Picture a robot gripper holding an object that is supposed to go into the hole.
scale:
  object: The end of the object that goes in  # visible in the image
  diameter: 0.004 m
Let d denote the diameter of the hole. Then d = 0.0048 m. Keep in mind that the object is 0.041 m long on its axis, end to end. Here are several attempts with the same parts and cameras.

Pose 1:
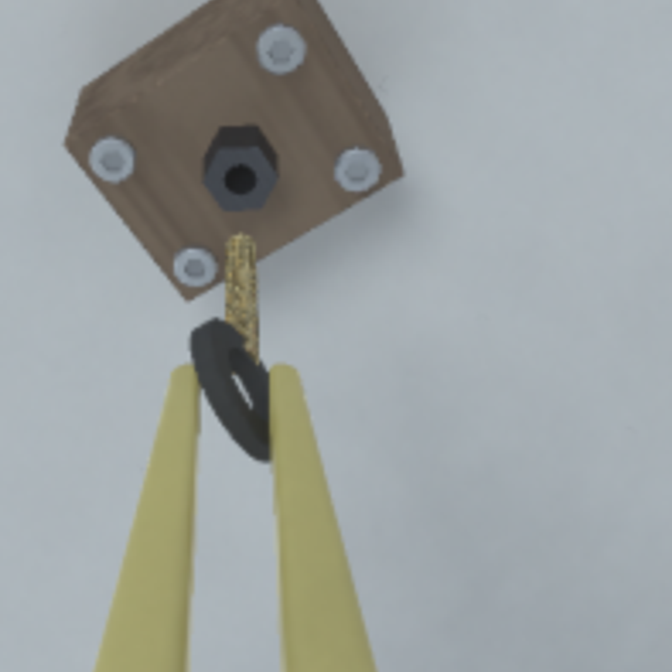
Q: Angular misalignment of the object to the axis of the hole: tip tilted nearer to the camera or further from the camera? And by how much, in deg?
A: 0 degrees
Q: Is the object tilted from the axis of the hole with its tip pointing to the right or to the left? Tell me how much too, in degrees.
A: 0 degrees

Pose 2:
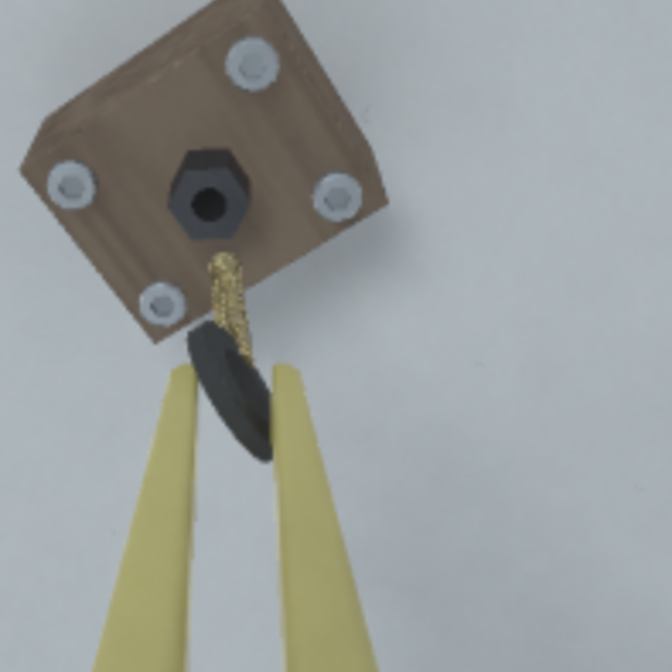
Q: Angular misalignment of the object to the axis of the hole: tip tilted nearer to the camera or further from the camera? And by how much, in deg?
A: 0 degrees
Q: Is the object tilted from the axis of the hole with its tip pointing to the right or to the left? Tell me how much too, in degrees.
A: 3 degrees left

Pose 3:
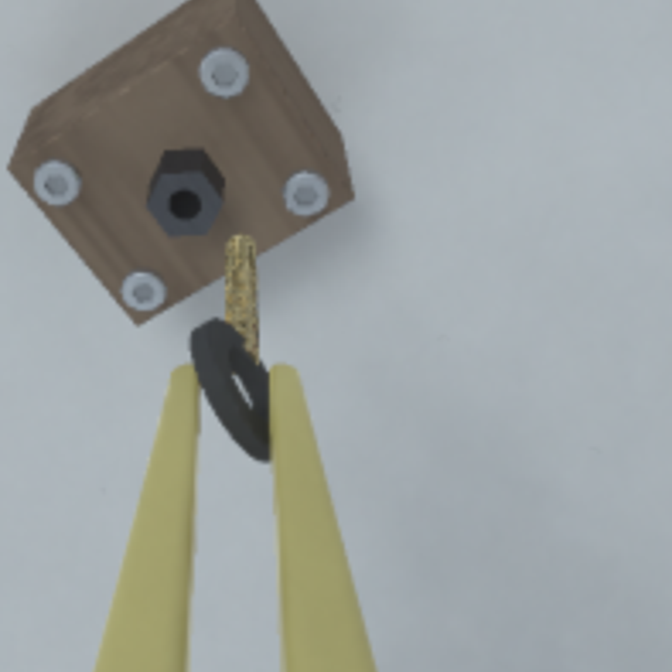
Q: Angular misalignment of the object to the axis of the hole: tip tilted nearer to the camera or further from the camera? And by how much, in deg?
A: 0 degrees
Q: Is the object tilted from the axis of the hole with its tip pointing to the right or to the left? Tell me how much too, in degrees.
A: 0 degrees

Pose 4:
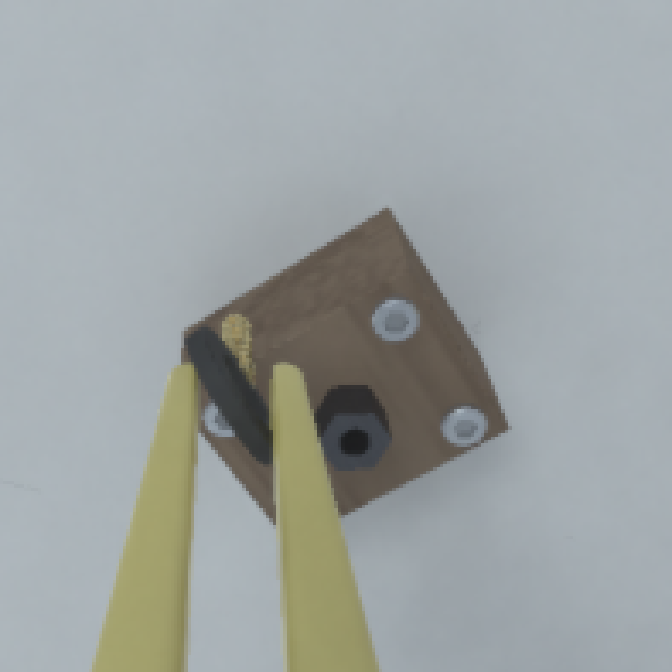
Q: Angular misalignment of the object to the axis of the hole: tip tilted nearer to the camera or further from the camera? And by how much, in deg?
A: 14 degrees further
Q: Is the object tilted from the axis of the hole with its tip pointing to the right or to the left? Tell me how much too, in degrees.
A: 2 degrees left

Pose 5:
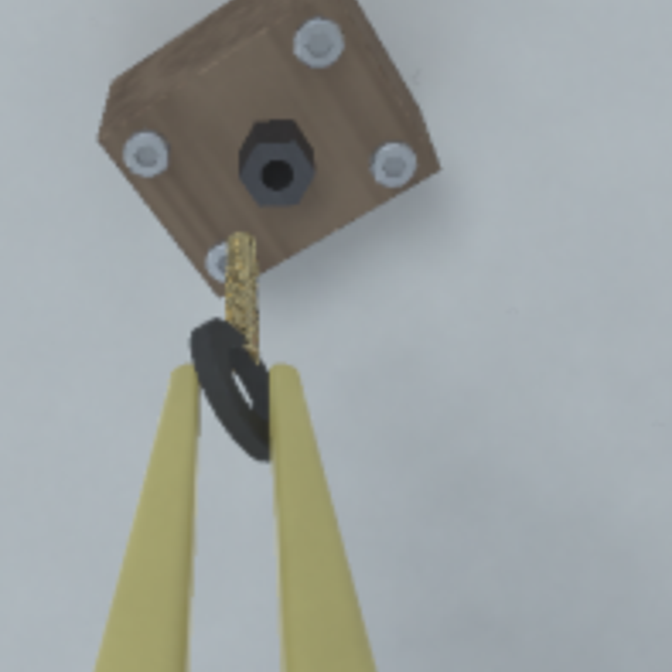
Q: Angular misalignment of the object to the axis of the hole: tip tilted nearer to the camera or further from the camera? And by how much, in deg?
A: 0 degrees
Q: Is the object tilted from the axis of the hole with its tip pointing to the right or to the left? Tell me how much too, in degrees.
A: 0 degrees

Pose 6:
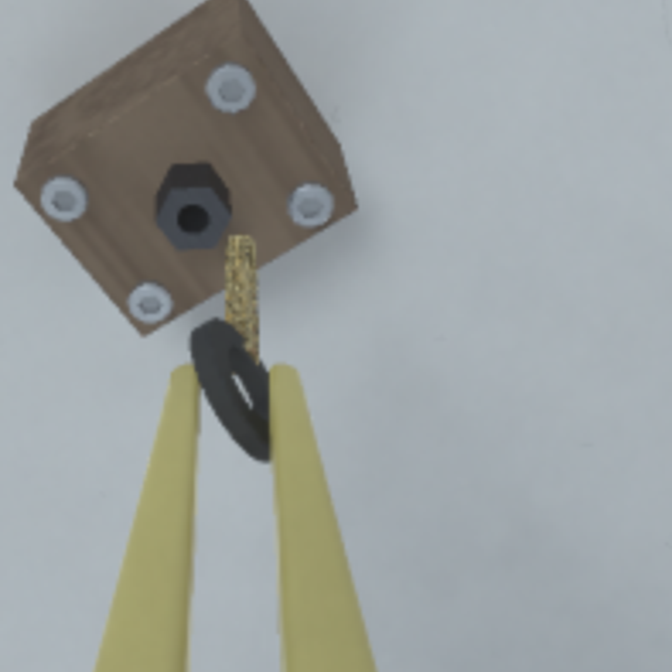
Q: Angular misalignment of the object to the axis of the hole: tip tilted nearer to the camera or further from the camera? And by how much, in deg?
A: 1 degree further
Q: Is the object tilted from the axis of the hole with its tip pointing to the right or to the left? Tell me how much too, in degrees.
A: 2 degrees right

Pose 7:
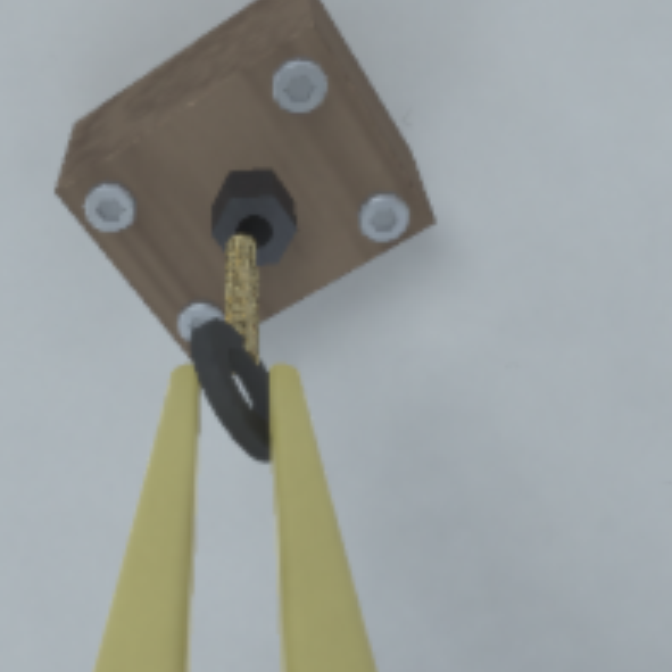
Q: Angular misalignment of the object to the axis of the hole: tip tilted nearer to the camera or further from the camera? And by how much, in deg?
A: 0 degrees
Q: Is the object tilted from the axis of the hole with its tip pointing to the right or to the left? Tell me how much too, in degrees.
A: 1 degree right

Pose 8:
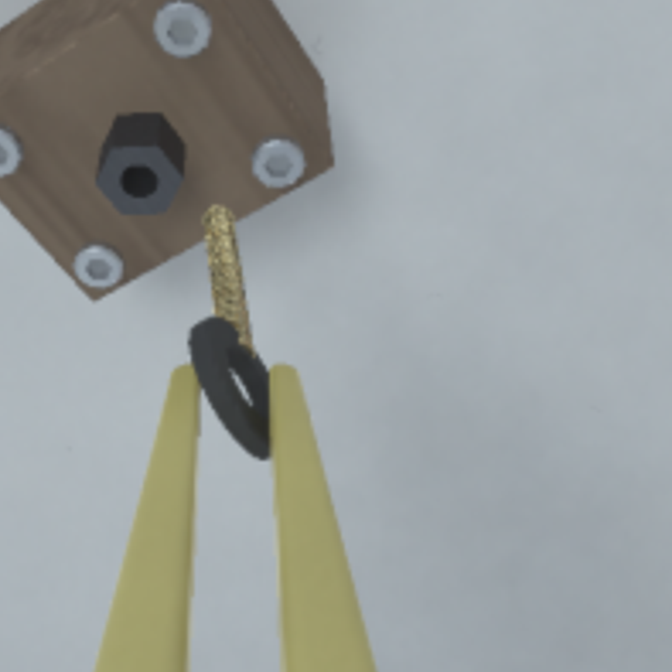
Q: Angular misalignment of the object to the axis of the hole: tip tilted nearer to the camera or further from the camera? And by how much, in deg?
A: 1 degree further
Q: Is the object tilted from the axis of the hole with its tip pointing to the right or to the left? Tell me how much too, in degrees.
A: 5 degrees left
